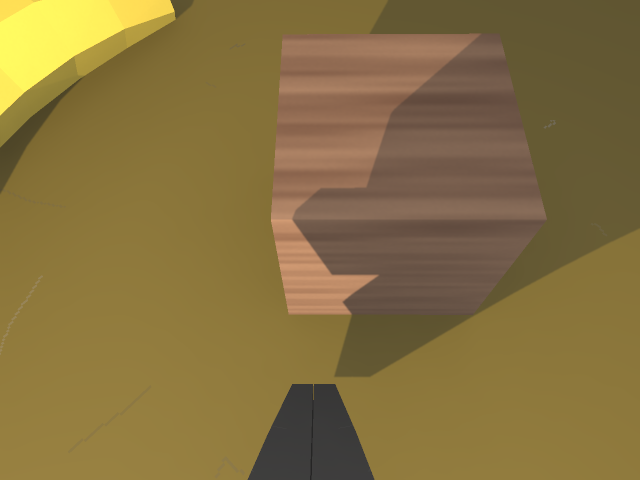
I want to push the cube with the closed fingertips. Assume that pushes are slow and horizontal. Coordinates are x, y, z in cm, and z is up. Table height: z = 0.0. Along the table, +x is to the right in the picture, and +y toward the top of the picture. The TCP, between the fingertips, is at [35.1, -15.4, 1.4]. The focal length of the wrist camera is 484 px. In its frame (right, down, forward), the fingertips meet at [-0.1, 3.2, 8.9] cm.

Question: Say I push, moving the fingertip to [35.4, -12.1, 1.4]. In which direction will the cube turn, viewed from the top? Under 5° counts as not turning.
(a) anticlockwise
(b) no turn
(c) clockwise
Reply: c
